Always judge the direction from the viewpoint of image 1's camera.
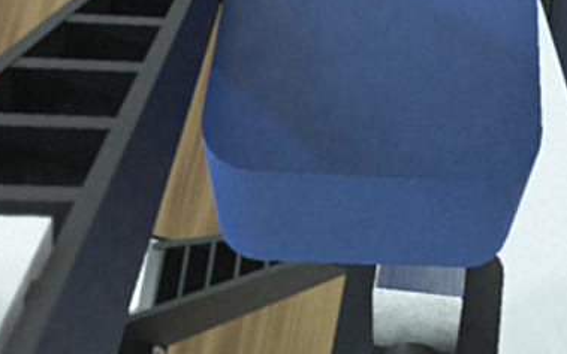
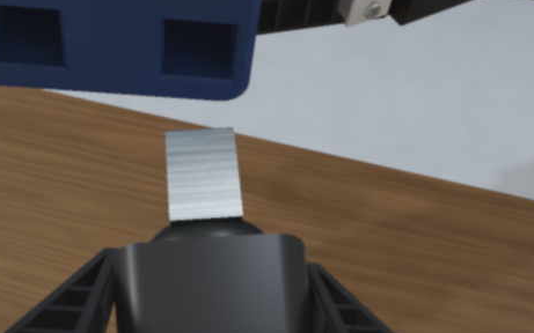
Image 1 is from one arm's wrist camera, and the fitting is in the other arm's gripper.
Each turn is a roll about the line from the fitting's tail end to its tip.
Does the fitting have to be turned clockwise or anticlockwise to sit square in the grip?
anticlockwise
